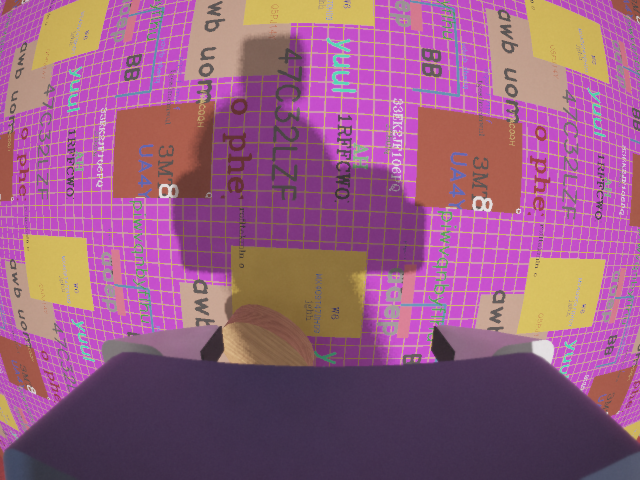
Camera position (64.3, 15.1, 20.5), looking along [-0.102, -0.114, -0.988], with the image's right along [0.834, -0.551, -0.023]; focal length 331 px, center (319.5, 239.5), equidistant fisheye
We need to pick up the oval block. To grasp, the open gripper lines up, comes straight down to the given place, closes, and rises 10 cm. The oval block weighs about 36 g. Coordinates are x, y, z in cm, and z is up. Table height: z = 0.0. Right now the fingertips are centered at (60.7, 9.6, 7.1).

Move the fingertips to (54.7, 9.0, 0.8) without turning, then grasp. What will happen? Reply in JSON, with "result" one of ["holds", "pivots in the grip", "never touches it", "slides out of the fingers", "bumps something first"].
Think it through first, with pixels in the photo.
Open fingertips: (192, 342) and (329, 348)
Their height above the table: 0.8 cm
Way in: clear.
The fingers overlap it by 2.3 cm from their tips.
Width at the pads: 5.0 cm
Once gripped, the pads press on it about 10° from head-on.
Weight: about 36 g
Center of mass: (270, 349), 0.3 cm horizontally from the middle of where it's gripped
The pads can hold that.
Answer: {"result": "holds"}

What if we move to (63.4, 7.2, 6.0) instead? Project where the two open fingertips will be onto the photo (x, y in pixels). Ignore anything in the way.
(301, 339) and (486, 331)

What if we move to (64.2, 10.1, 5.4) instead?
(283, 280) and (474, 277)
